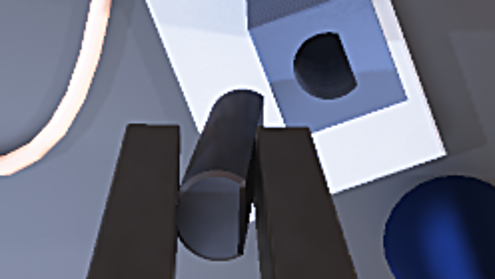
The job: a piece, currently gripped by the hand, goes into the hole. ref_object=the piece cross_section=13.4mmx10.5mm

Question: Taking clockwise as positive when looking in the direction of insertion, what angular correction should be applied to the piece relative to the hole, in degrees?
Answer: -22°
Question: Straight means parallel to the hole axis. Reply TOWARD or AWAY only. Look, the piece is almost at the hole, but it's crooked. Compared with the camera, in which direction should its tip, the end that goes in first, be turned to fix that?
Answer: TOWARD
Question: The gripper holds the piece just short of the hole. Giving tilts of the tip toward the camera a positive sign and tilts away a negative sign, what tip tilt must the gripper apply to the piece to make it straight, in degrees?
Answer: +9°
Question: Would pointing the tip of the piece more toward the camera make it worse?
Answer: No
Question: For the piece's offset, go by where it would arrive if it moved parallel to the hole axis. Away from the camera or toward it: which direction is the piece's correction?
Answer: Toward the camera.
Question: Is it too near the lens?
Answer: No
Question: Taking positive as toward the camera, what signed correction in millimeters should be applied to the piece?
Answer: +7.2 mm
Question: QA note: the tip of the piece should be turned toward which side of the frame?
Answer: Left
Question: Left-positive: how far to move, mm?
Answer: -17.6 mm
